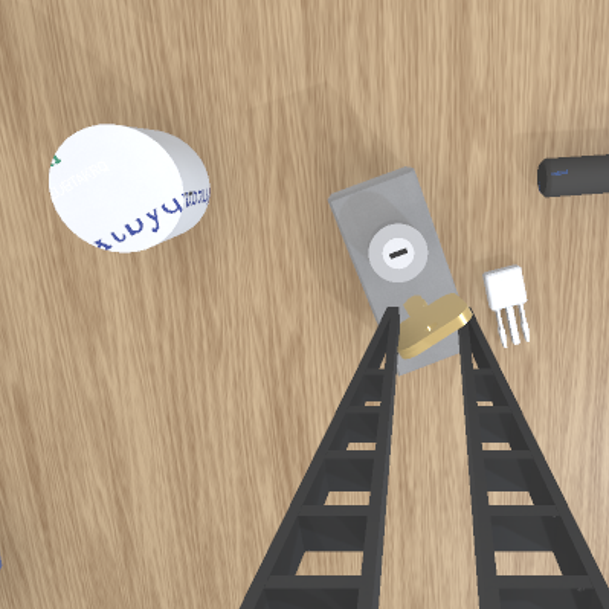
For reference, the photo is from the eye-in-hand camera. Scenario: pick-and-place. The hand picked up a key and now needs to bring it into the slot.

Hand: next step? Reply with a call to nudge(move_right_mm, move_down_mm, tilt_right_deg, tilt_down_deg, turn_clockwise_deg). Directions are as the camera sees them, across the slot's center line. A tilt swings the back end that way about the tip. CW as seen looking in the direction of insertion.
nudge(-0.7, -6.8, -3, 1, 11)
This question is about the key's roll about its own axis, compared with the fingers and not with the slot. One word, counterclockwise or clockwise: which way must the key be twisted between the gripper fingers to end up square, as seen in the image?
clockwise
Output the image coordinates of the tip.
(412, 299)
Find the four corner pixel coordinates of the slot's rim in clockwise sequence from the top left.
(388, 254), (406, 247), (408, 252), (390, 259)
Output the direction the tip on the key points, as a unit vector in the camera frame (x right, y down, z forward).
[-0.18, -0.23, 0.96]
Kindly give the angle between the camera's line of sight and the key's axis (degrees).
16 deg
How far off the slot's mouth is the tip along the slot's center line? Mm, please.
Hard to tell when looking along the axis: about 45 to 69 mm. A side view would help.
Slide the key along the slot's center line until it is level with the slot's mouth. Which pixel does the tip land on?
(400, 269)
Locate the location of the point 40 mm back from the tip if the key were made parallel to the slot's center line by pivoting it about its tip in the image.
(427, 336)
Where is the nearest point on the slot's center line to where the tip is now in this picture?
(410, 279)
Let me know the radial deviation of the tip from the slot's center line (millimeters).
6.8 mm
